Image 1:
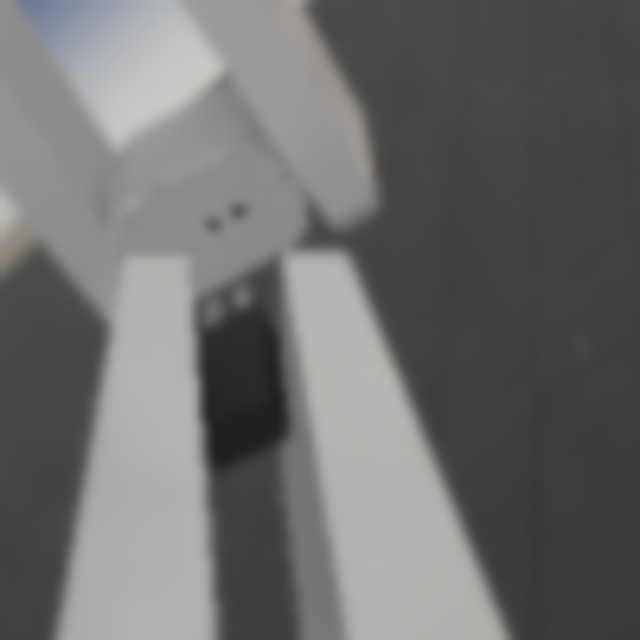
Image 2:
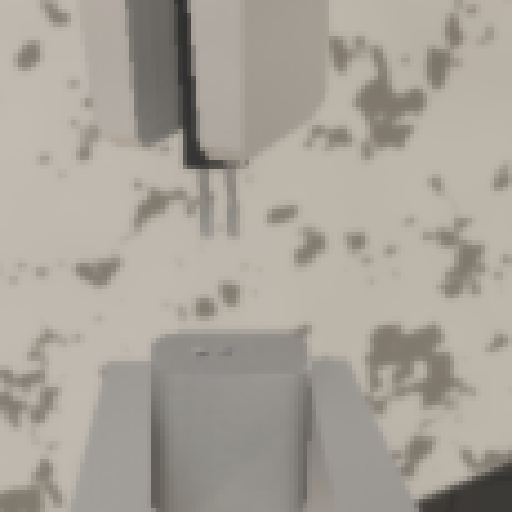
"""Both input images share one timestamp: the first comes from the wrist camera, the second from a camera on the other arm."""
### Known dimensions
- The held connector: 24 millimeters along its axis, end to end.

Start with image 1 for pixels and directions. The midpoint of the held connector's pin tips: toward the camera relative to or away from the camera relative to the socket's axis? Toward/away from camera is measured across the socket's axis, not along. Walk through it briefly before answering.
Image 1: tip at (228, 297), socket at (226, 219)
Image 2: tip at (220, 236), socket at (213, 352)
Let g be the gap along the axis, d the offset away from image 1's camera, and s the offset to the right in image 1
s ≈ 0.3 mm
In image 1 it looks 5.9 mm out along the axis: 0.39 g + 0.92 d = 5.9
In image 2 it looks 11.1 mm out along the axis: 0.9 g + 0.37 d + 0.22 s = 11.1
Solving: g = 11.7 mm, d = 1.5 mm
Answer: away
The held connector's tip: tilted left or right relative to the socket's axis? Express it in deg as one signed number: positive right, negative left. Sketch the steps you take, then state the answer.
Tip at (228, 297)
20 mm back along its center line: (239, 410)
If it were straight, that would be at (225, 417)
The difference has a component of 13.9 px right
At about 14.58 px/mm, that's 13.9 / 14.58 = 1.0 mm
Its tail end leans asin(1.0 / 20) = 3° that way, so its tip points left
Answer: -3
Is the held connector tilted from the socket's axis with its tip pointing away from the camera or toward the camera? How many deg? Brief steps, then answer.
If it were straight, the held connector would be seen about 25° from end-on
It's seen about 23° from end-on
Its tail end leans 25 - 23 = 2° toward the camera, so its tip points away from the camera
Answer: away, 2 degrees
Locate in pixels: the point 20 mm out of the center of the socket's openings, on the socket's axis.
(223, 326)
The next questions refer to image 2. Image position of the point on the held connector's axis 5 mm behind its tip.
(217, 187)
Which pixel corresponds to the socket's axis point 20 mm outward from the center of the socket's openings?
(215, 158)
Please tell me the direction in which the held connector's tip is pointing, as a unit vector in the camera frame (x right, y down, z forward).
[0.06, 0.97, 0.25]
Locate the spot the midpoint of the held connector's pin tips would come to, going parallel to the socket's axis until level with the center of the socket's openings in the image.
(218, 346)
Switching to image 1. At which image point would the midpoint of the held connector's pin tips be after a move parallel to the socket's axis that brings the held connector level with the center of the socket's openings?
(229, 236)
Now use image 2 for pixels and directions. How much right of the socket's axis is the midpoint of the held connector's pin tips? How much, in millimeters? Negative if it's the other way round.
0.5
